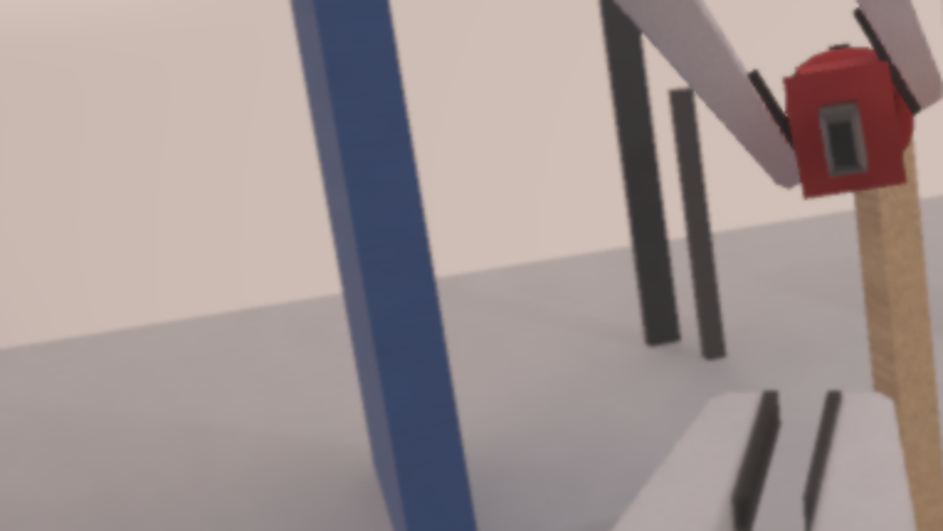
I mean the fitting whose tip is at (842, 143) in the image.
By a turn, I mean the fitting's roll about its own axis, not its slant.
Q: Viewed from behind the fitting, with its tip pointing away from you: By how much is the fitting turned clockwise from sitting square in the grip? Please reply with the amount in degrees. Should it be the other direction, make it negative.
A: -22

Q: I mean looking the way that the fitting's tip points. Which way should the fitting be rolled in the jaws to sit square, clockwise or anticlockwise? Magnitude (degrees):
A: 22° clockwise

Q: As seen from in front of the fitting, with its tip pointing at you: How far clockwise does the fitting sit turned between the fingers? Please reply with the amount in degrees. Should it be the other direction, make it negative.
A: 22
